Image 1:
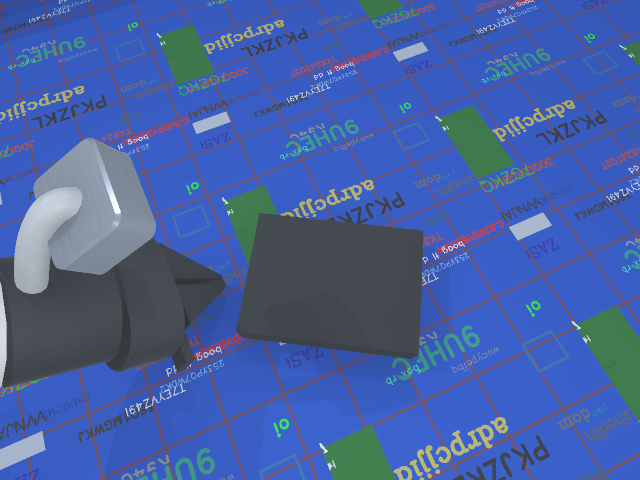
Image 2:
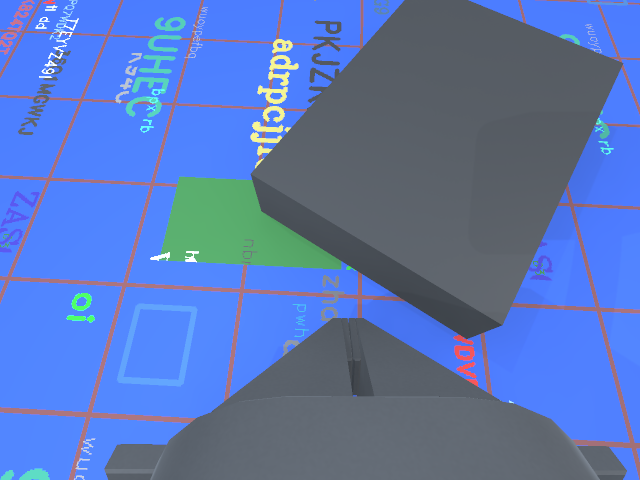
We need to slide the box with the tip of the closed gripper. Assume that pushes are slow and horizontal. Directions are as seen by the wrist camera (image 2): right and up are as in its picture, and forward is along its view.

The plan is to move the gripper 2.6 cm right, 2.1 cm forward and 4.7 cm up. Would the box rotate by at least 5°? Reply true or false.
false

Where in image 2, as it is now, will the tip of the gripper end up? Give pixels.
[411, 198]

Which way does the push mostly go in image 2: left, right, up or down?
up

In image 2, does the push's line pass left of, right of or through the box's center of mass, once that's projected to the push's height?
Through it
